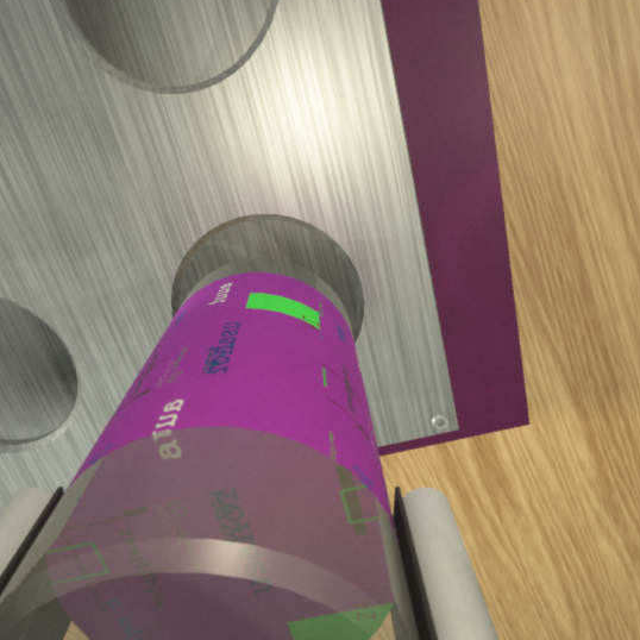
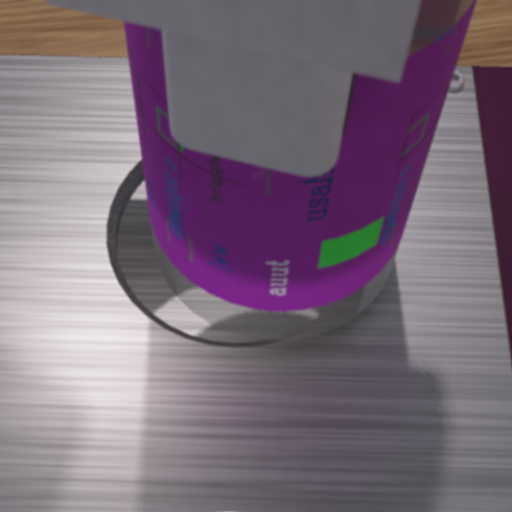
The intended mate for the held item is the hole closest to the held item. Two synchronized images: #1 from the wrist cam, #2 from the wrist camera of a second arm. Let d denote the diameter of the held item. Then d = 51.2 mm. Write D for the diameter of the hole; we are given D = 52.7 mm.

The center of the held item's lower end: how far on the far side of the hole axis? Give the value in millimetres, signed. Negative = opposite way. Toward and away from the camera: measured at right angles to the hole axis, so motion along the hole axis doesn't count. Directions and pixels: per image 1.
9
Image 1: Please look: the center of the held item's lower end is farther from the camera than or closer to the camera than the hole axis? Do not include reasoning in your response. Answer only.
Farther
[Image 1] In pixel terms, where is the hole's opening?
(267, 309)
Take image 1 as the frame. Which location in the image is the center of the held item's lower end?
(264, 339)
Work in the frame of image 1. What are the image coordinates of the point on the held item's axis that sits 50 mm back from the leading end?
(246, 447)
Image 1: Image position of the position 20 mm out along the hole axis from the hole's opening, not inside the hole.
(262, 339)
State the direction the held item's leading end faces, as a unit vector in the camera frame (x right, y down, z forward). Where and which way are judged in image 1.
[0.00, -0.35, 0.94]
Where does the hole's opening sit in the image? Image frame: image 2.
(237, 228)
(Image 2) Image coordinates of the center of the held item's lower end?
(274, 235)
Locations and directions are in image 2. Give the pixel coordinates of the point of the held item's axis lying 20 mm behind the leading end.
(279, 181)
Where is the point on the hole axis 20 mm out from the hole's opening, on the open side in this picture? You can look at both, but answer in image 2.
(238, 174)
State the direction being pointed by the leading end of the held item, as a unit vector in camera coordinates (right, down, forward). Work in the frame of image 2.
[-0.01, 0.50, 0.87]
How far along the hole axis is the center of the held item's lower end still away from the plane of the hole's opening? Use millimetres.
3 mm
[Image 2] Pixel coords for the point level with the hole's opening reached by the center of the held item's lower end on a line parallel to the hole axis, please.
(273, 241)
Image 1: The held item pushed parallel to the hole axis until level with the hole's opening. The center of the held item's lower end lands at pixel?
(265, 336)
